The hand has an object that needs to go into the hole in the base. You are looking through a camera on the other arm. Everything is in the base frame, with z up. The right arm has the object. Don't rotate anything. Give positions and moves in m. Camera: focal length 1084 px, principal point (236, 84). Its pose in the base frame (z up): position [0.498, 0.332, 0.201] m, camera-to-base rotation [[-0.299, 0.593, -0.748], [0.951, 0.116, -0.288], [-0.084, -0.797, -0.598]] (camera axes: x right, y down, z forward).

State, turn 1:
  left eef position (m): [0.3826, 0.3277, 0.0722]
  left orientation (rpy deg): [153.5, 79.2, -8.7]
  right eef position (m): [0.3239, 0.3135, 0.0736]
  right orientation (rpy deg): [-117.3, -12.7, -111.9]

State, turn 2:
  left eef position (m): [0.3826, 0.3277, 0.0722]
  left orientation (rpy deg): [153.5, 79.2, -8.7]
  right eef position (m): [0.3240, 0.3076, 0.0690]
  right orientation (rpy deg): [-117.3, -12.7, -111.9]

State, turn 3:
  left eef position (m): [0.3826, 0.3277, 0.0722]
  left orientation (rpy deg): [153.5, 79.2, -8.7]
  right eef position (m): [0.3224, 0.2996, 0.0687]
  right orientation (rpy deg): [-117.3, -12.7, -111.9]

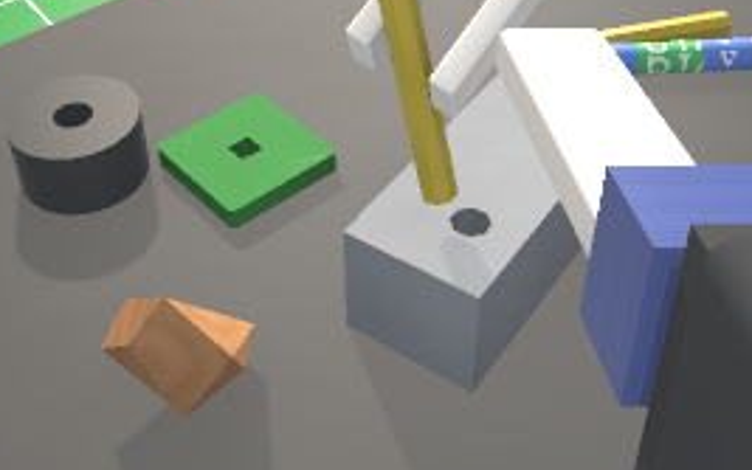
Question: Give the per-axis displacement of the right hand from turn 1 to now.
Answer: [-0.0015, -0.0139, -0.0049]
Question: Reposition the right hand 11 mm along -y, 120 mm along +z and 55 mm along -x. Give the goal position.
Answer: [0.2674, 0.2886, 0.1887]
